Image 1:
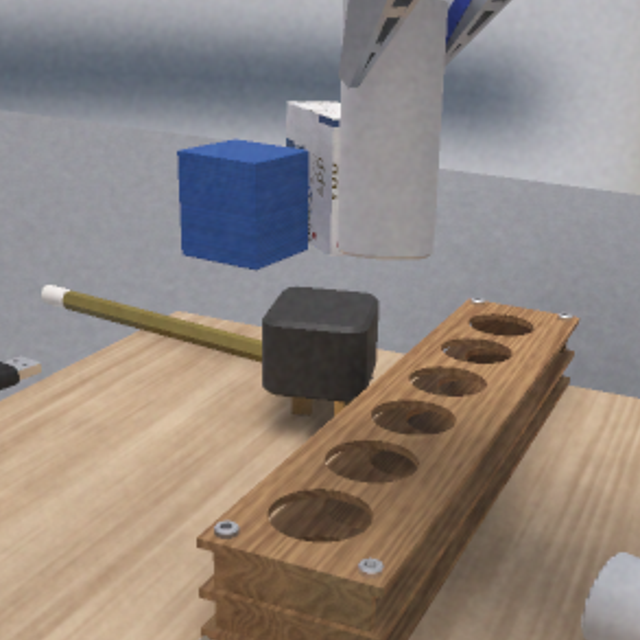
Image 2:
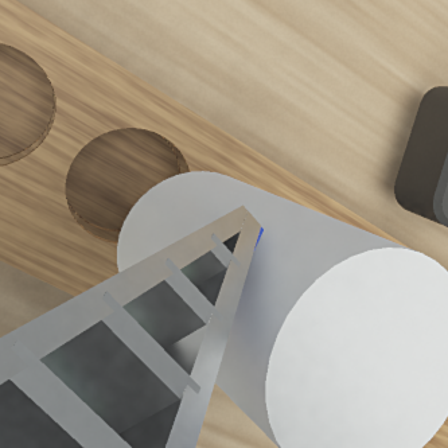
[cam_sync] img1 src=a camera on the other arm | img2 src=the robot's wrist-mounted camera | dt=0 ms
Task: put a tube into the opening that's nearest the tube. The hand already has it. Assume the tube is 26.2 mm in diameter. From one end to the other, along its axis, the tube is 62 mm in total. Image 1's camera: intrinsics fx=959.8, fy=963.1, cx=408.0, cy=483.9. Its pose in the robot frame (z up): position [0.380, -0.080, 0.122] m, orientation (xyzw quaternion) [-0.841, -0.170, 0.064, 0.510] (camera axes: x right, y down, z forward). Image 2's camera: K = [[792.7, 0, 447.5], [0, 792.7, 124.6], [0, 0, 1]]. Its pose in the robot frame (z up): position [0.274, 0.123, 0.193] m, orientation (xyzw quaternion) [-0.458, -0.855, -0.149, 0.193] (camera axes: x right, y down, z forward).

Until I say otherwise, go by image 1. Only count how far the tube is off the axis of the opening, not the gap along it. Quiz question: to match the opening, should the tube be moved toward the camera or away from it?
Toward it
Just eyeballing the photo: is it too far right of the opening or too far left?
It's too far right.
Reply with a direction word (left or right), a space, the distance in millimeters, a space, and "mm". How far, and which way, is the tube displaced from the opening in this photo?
right 1 mm
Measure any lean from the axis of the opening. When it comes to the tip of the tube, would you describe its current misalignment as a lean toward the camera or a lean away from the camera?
Toward
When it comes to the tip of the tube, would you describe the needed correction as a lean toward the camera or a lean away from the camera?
Away
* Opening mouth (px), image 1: (372, 460)
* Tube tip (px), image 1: (385, 254)
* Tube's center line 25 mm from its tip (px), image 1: (389, 156)
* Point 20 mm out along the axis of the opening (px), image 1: (375, 398)
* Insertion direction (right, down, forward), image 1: [-0.07, 0.88, 0.47]
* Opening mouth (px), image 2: (130, 186)
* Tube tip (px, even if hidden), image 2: (194, 245)
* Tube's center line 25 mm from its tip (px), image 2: (249, 281)
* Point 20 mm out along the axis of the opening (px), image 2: (140, 199)
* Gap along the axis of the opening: 60 mm
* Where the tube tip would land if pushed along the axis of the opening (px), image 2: (148, 191)
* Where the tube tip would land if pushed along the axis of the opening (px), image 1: (374, 454)
